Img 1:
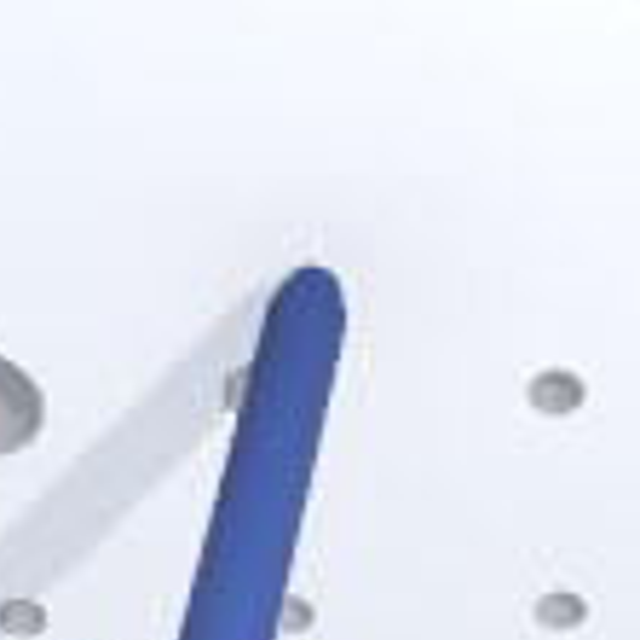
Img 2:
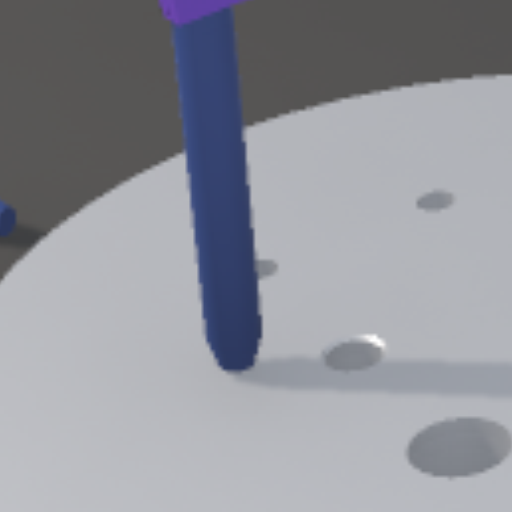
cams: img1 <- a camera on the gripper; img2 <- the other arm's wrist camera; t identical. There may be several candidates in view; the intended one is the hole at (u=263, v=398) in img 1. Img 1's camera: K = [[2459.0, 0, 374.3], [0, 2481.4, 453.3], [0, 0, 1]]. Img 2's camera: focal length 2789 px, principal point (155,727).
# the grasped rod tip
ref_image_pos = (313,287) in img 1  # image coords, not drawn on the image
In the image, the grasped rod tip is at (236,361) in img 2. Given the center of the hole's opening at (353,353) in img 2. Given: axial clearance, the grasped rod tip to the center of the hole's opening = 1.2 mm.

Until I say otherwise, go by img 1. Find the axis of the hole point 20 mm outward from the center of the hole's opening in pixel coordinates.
(240,581)
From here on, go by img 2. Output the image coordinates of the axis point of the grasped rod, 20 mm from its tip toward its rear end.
(219,193)
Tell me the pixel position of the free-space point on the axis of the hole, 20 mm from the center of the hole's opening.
(328,179)
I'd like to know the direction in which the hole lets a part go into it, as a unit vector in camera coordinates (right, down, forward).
[0.17, 0.77, 0.62]
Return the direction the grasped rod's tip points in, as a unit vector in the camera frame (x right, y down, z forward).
[0.10, 0.73, 0.68]
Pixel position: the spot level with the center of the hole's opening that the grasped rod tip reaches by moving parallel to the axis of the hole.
(238,371)
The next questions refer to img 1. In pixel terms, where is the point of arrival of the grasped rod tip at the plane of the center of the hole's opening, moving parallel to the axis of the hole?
(315,277)
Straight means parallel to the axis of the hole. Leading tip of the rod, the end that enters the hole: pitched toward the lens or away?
Toward the lens
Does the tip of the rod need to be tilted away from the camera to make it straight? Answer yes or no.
yes
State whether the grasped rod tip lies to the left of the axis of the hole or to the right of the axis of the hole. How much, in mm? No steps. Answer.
2.6 mm right
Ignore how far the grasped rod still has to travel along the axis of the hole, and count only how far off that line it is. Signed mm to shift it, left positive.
2.6 mm
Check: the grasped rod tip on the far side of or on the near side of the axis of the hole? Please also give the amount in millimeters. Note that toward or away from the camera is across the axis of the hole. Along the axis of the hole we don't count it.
11.5 mm to the near side
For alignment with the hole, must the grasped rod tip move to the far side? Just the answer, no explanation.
Yes
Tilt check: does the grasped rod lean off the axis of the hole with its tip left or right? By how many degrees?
5° right
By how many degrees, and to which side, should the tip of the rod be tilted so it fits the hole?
5° to the left
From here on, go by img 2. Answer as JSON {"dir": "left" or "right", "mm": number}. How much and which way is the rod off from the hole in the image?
{"dir": "left", "mm": 11.8}
